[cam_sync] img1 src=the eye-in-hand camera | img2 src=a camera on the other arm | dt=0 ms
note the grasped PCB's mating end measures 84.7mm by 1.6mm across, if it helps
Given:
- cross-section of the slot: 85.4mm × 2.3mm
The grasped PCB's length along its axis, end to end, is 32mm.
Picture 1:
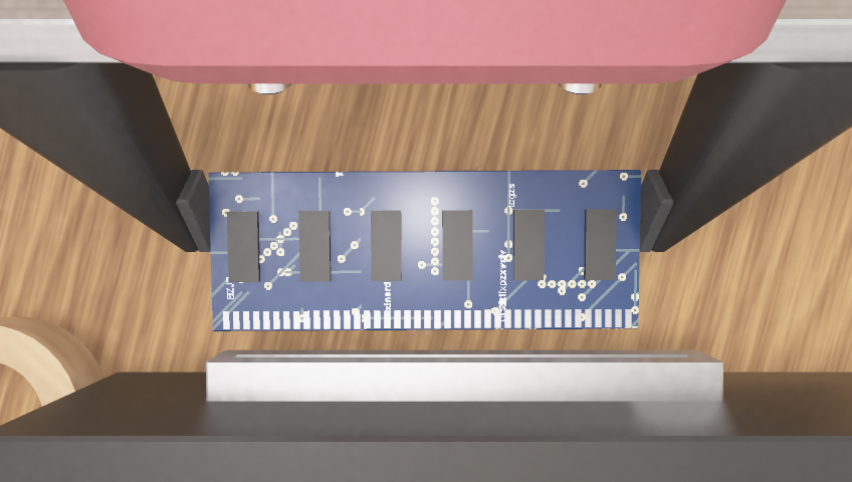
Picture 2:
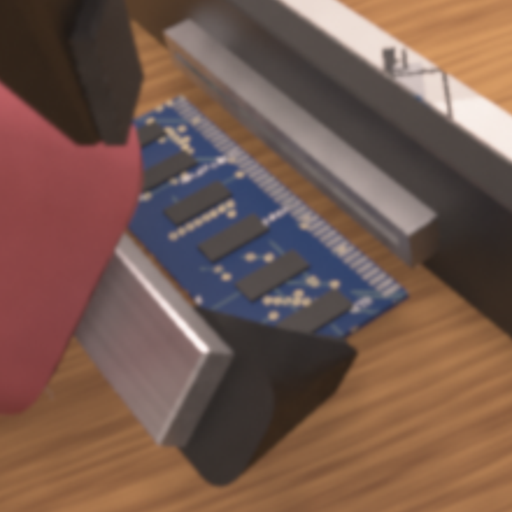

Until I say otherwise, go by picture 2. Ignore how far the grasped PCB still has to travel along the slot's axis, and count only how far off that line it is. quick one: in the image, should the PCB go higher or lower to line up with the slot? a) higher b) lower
a

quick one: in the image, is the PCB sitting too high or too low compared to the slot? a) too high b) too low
b

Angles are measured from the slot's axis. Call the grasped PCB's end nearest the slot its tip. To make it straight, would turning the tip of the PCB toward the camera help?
Yes
